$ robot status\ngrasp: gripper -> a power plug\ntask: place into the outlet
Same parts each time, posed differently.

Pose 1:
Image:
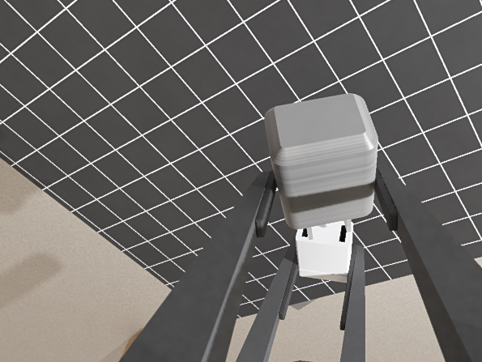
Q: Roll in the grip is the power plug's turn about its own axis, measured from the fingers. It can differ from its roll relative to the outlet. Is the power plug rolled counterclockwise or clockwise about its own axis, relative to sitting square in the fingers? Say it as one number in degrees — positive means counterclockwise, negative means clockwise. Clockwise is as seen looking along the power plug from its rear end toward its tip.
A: 9
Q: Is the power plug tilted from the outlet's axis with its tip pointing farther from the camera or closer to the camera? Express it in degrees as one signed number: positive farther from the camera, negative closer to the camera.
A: 7
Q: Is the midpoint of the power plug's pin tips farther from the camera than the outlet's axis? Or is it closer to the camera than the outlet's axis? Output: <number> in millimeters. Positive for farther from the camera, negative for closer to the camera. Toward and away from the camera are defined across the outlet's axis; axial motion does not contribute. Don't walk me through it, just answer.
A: -1.4
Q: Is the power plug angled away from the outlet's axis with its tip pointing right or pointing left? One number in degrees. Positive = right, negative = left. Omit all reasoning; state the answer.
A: 2
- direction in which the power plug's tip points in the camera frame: [0.06, 0.61, 0.79]

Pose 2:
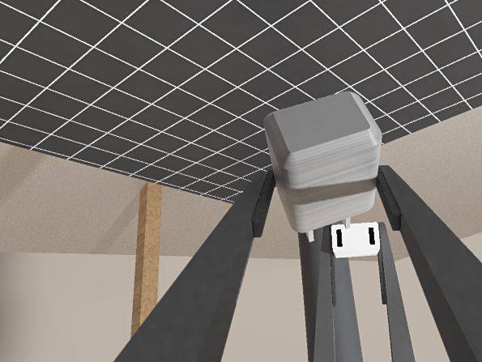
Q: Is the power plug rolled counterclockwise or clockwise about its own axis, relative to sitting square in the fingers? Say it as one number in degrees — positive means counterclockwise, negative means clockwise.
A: 18
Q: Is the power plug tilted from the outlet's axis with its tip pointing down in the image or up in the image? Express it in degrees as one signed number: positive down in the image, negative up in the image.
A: 19
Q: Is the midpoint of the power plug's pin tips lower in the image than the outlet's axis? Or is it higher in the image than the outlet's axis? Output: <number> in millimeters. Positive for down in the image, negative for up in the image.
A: 0.7
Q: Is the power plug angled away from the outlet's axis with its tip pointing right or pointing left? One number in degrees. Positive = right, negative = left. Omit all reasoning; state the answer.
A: -2
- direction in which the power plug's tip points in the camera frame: [0.04, 0.60, 0.80]

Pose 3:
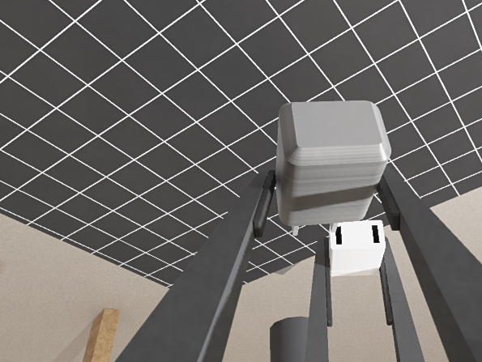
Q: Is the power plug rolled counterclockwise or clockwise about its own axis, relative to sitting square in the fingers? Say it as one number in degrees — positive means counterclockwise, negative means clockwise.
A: 6
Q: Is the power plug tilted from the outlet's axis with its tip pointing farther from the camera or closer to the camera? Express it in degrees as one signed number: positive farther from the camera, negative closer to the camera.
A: 1
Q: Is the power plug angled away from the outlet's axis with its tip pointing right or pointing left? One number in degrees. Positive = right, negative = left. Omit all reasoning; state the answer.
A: -7
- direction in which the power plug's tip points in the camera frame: [-0.11, 0.58, 0.81]
